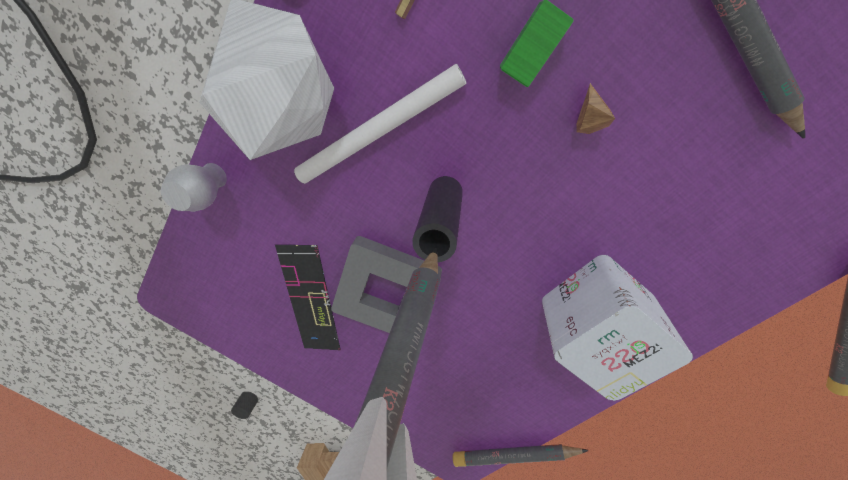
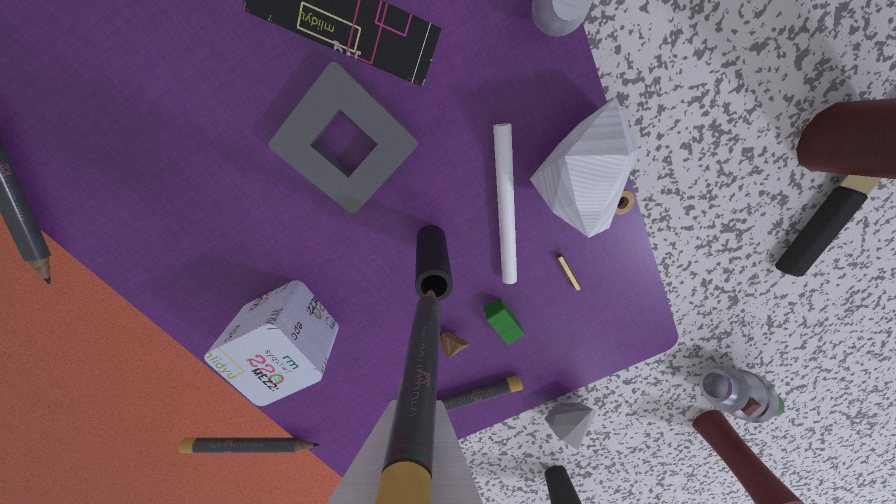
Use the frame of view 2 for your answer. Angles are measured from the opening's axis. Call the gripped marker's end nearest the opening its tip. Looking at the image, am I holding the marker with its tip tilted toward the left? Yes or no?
No
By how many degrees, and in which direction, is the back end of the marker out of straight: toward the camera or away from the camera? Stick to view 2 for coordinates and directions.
8°, toward the camera
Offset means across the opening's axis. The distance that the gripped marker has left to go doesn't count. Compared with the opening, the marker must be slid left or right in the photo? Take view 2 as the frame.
Right
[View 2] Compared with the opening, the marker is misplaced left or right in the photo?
Left
